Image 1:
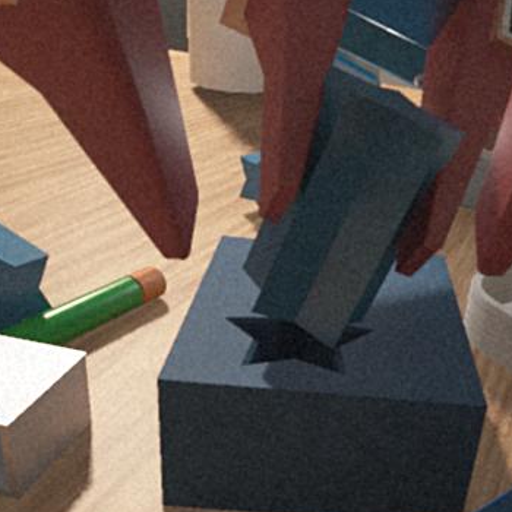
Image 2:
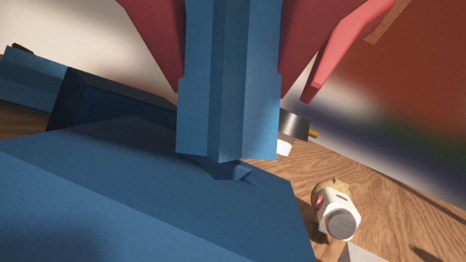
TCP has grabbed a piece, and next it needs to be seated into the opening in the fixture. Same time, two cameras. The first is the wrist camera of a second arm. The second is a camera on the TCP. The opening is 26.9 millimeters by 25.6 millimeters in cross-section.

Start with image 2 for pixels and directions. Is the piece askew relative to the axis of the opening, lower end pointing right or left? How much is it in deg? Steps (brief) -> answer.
Lower end at (227, 153)
30 mm back along its center line: (233, 40)
If it were straight, that would be at (271, 49)
The difference has a component of 38.8 px left
At about 3.82 px/mm, that's 38.8 / 3.82 = 10.2 mm
Its upper end leans asin(10.2 / 30) = 20° that way, so its lower end points right
So: Right, 20°
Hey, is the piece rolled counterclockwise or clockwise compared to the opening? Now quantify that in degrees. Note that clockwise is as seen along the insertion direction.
Clockwise, 4°
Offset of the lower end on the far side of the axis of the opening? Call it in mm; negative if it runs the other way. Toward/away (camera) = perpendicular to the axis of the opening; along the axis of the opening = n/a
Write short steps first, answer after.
Image 2: lower end at (227, 153), opening at (221, 166)
Image 1: lower end at (299, 304), opening at (297, 335)
Let g be the gap along the axis, d the offset away from image 2's camera, and s the offset to the right in image 2
s ≈ 0.1 mm
In image 2 it looks 3.8 mm out along the axis: 0.97 g + 0.23 d = 3.8
In image 1 it looks 6.1 mm out along the axis: 0.87 g - 0.49 d + 0.01 s = 6.1
Solving: g = 4.8 mm, d = -3.9 mm
So: -3.9
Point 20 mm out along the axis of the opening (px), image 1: (304, 239)
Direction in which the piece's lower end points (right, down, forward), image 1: [-0.42, 0.79, 0.45]
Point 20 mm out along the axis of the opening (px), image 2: (249, 101)
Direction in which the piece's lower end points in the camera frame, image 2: [-0.05, 0.99, 0.11]
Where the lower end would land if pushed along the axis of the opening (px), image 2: (220, 169)
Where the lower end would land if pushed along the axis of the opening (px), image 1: (298, 326)
